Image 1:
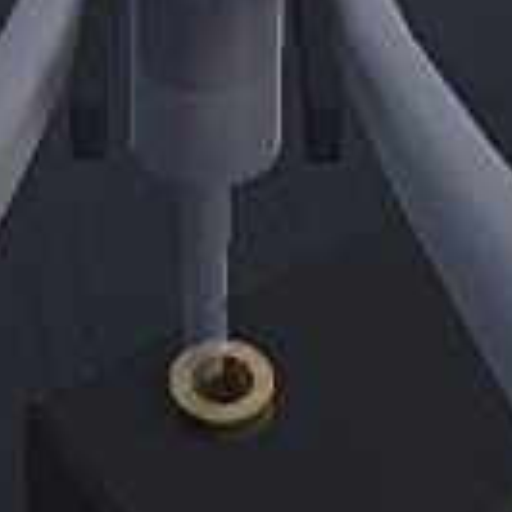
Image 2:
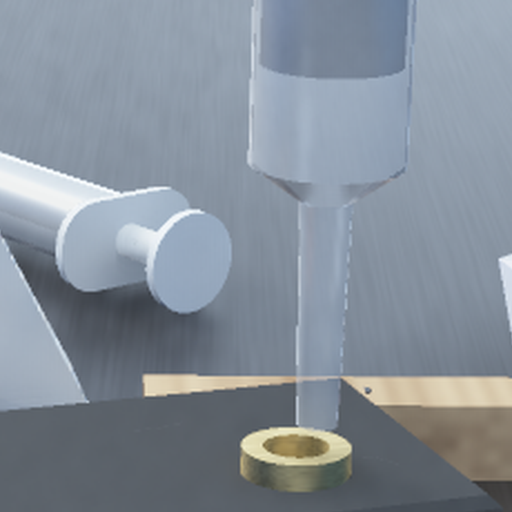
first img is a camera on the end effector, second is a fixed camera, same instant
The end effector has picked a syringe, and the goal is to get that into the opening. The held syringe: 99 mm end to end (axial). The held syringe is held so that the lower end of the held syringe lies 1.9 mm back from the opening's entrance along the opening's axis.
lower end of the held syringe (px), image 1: (204, 363)
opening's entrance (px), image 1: (222, 379)
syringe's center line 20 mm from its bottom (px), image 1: (205, 158)
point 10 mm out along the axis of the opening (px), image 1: (222, 279)
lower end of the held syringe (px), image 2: (316, 424)
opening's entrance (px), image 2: (296, 446)
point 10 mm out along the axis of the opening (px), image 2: (301, 330)
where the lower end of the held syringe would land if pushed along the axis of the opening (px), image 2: (315, 446)
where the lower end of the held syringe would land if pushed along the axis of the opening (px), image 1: (204, 382)

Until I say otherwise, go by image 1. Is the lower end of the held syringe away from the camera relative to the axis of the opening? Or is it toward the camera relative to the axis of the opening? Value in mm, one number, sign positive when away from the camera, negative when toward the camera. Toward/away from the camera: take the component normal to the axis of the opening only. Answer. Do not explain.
0

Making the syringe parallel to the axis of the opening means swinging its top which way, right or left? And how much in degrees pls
0°
